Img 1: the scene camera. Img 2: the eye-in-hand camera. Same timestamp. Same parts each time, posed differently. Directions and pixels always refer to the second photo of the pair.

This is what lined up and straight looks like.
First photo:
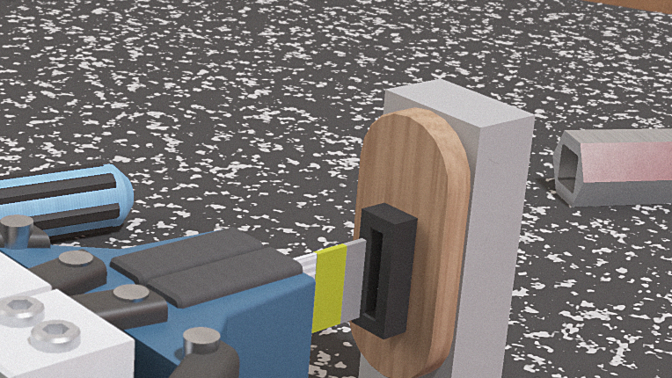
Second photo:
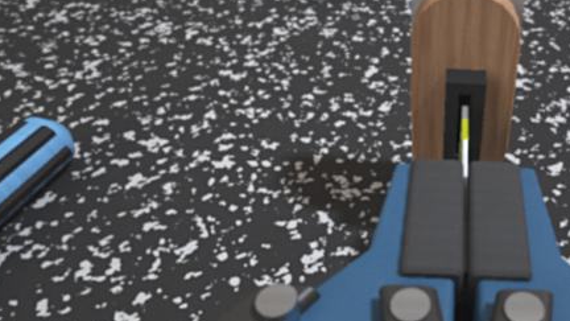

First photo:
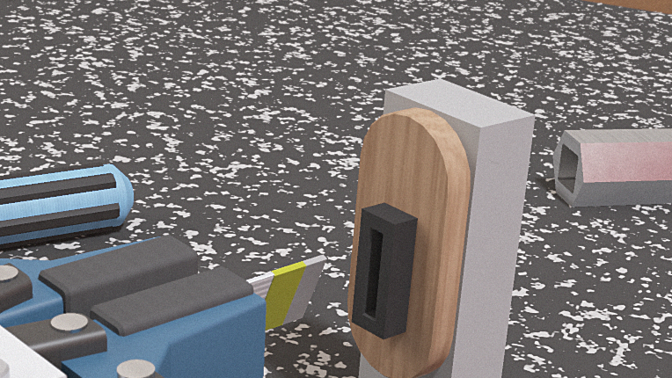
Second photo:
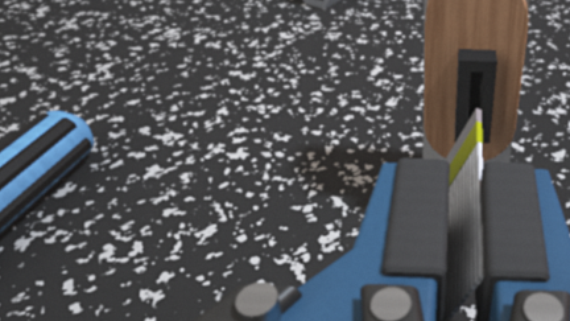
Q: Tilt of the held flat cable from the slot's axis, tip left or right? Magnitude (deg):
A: 1° right

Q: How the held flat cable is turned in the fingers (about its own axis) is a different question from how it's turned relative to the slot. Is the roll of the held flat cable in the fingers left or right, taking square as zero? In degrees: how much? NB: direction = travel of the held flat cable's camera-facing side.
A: 23° right

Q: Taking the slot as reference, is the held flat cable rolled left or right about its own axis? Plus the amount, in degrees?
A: 23° right
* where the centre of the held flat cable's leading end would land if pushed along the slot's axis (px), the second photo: [462, 105]
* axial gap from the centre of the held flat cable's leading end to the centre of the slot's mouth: 10 mm
